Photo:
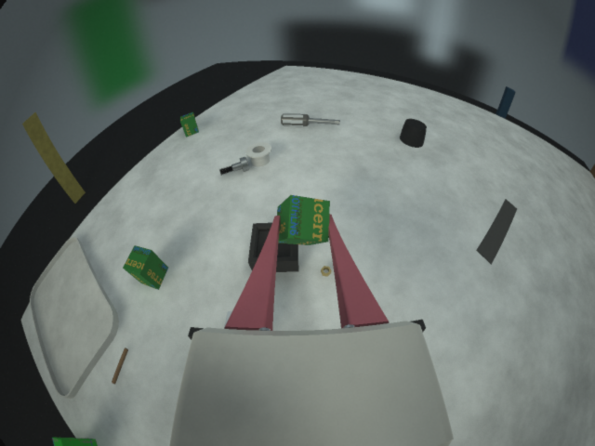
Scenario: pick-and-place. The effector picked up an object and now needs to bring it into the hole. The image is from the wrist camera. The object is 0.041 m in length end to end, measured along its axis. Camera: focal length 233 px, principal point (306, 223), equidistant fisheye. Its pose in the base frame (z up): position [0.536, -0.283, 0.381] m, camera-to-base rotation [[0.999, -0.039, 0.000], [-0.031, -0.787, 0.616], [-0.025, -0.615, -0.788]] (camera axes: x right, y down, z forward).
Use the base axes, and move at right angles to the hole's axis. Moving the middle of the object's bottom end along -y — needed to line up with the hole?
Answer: no
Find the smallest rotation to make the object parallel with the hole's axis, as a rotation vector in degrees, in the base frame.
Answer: [-28, -22, 0]
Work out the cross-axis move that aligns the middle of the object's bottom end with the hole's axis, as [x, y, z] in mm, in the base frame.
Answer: [-23.3, 10.0, 0.0]
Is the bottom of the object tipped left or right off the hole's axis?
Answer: left
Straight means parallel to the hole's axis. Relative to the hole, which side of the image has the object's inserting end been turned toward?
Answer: Left
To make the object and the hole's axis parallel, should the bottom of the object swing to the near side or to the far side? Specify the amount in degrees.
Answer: near side, 32 degrees
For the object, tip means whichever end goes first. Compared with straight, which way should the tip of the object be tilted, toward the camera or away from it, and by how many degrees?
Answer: Toward the camera, 32°
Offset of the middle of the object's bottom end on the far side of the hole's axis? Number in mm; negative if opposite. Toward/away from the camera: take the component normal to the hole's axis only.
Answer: -14
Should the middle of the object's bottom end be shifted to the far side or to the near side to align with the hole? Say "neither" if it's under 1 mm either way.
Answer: far side
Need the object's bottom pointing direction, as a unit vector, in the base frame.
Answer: [-0.36, 0.46, -0.81]
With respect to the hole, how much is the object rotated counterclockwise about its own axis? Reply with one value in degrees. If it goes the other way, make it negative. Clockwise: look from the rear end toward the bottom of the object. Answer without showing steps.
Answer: 0
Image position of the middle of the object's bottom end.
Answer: (293, 226)
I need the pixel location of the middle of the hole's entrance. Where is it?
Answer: (273, 240)
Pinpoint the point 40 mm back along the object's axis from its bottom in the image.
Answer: (309, 218)
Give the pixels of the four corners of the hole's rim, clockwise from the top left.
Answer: (258, 228), (290, 226), (290, 255), (255, 256)
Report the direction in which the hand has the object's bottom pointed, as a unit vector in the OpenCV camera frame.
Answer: [-0.35, 0.15, 0.92]
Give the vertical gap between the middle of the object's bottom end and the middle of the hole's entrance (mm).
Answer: 36 mm
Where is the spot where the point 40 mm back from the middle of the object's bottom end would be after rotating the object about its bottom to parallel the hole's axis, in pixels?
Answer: (289, 194)
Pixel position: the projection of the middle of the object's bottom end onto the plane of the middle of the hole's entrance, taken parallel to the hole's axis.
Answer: (295, 248)
